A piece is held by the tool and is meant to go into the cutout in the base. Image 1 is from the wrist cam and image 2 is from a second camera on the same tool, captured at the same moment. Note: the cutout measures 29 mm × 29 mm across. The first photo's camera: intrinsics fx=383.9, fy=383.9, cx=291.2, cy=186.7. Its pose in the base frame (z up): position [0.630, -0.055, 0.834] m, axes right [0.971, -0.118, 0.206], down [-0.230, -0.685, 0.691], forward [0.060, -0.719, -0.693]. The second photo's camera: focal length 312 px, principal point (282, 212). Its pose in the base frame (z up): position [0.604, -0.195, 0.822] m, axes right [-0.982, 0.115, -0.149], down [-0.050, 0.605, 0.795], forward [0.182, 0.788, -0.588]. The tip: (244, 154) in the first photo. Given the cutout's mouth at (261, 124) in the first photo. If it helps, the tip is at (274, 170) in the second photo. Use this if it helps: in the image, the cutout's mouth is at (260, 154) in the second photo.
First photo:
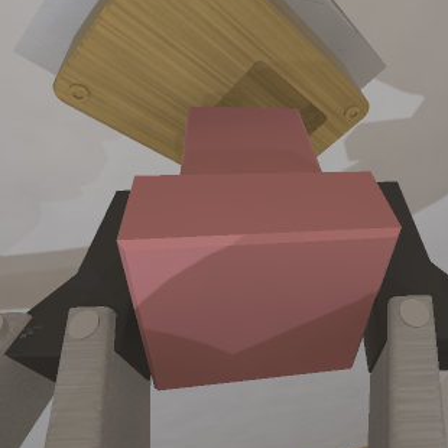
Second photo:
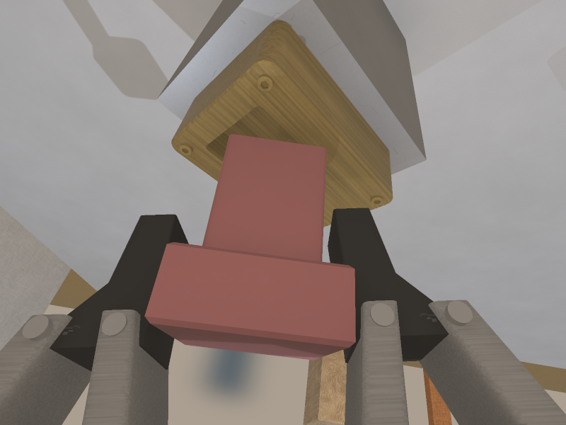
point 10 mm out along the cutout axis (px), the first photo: (267, 146)
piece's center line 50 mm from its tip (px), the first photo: (261, 308)
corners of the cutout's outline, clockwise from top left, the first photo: (259, 58), (329, 118), (263, 176), (189, 131)
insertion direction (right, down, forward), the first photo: [-0.21, -0.69, 0.69]
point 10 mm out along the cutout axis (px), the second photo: (255, 175)
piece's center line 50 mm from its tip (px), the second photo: (251, 333)
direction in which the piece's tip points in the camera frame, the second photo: [0.10, -0.87, 0.49]
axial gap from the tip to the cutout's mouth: 9 mm
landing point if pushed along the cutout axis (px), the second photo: (279, 151)
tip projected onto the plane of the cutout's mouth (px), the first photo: (240, 135)
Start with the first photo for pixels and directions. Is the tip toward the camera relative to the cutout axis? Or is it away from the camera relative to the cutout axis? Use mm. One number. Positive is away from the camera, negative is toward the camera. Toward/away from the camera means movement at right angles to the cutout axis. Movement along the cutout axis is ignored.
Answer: 2
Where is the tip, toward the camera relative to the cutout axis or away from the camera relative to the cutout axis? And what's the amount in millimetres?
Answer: away, 2 mm
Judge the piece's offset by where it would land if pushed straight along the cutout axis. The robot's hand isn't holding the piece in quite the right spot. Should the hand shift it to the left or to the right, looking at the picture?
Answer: It should shift it to the right.
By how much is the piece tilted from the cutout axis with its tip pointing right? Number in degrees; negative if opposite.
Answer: 2
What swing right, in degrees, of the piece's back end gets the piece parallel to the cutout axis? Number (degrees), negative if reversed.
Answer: 2
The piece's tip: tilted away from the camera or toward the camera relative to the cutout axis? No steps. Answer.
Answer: away
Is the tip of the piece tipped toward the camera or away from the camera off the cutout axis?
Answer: away
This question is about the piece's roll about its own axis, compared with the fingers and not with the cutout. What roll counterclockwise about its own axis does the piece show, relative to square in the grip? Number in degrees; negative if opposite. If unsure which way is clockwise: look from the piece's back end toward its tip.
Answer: -6
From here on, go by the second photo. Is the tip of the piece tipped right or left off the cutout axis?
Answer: left
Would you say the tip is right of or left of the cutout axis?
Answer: right
